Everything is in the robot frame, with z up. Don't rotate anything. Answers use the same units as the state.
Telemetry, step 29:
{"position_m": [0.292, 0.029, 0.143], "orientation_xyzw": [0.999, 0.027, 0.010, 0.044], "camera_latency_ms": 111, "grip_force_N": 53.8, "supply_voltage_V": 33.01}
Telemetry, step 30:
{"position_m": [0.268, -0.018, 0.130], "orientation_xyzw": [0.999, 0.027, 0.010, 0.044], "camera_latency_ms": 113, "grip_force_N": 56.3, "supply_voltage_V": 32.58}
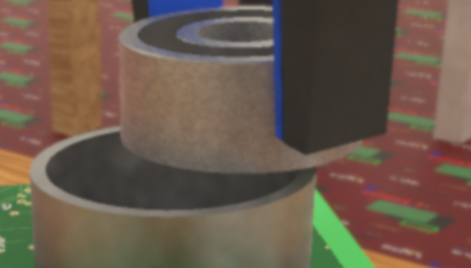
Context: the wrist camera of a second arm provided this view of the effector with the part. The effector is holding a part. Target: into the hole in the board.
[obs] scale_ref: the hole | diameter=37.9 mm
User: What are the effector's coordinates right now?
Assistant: [0.268, -0.018, 0.130]
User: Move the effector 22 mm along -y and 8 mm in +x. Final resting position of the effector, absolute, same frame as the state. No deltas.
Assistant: [0.276, -0.040, 0.130]
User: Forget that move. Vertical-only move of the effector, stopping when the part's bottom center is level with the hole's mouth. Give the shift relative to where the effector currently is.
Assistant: [0.000, 0.000, -0.002]
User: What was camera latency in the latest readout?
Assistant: 113 ms
